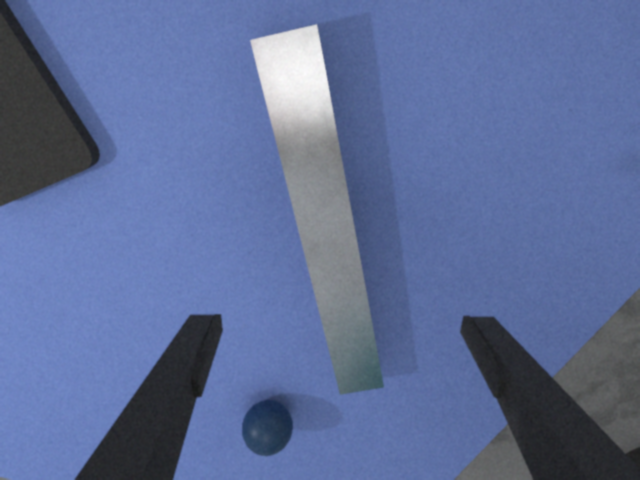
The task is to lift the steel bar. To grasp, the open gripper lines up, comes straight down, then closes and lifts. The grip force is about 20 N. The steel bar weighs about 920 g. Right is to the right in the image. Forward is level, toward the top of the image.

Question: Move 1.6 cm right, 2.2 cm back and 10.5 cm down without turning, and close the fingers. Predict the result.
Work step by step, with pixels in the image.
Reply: Open fingertips: (293, 238) and (421, 240)
Their height above the table: 1.0 cm
Way in: clear.
The fingers overlap it by 0.8 cm from their tips.
Width at the pads: 3.0 cm
Once gripped, the pads press on it about 10° from head-on.
Weight: about 920 g
Center of mass: (330, 242), 0.3 cm horizontally from the middle of where it's gripped
The pads can hold that.
Answer: It's held firmly, and lifts cleanly.
